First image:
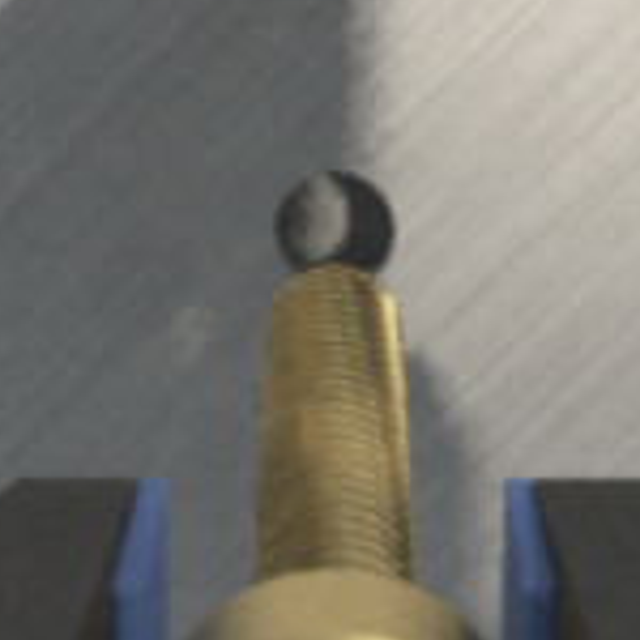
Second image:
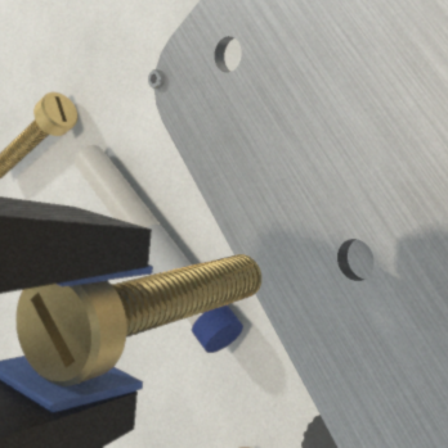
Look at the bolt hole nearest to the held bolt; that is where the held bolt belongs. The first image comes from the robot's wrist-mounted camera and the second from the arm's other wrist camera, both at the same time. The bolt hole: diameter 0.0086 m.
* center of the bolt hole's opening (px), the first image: (334, 231)
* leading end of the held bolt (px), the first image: (333, 326)
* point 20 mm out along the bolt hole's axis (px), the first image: (334, 284)
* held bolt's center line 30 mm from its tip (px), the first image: (334, 573)
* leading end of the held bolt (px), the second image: (243, 275)
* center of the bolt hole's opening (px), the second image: (355, 259)
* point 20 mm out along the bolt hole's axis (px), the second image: (292, 268)
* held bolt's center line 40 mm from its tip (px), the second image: (100, 316)
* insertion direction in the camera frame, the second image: [0.80, 0.00, 0.60]
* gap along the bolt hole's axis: 33.6 mm
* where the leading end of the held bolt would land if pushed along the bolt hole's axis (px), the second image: (355, 259)
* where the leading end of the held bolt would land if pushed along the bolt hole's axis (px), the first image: (335, 231)

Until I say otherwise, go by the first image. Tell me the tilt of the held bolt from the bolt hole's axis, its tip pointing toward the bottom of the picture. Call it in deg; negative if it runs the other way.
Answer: -12

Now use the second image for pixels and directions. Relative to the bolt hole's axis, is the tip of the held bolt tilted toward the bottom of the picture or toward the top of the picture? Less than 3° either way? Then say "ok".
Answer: up

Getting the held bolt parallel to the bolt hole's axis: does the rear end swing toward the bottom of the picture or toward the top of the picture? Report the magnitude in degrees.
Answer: up, 4°
